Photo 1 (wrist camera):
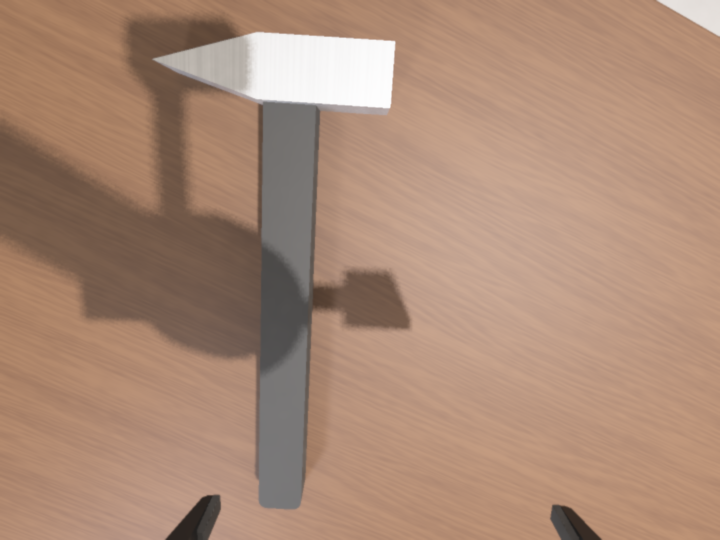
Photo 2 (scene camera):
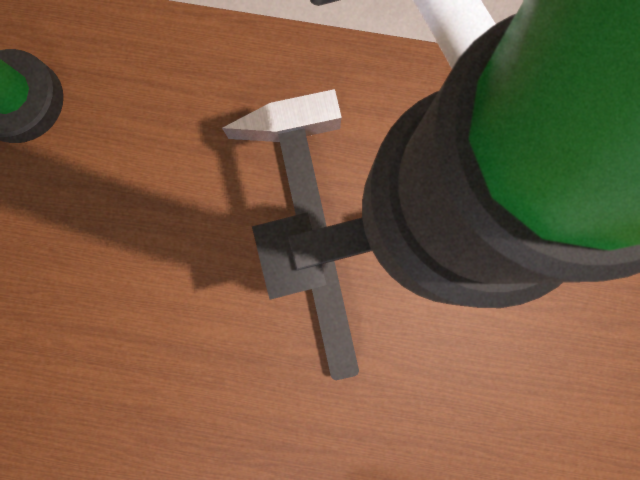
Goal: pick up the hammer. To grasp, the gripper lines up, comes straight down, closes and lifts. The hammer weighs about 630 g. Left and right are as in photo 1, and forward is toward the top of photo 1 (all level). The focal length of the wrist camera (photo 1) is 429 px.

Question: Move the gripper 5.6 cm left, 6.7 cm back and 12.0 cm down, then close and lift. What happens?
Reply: It swings in the fingers, since they grip too far from its center of mass.

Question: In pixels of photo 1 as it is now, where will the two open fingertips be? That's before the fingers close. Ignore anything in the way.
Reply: [201, 448] and [369, 453]

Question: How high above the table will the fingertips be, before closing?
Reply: 0.6 cm

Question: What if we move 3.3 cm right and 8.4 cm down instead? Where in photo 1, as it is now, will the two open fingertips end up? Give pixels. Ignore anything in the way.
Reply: [339, 377] and [545, 383]

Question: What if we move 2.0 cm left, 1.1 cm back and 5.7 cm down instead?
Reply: [220, 426] and [451, 433]

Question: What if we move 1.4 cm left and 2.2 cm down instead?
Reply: [203, 456] and [487, 464]

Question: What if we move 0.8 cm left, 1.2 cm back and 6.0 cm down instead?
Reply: [247, 425] and [475, 432]

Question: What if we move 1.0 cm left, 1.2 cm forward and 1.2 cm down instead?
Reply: [199, 445] and [509, 454]

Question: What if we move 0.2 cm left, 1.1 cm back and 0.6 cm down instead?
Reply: [223, 514] and [532, 523]

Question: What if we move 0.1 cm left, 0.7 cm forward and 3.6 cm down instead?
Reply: [246, 419] and [510, 426]

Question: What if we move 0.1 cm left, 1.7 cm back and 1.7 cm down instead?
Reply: [238, 506] and [524, 515]
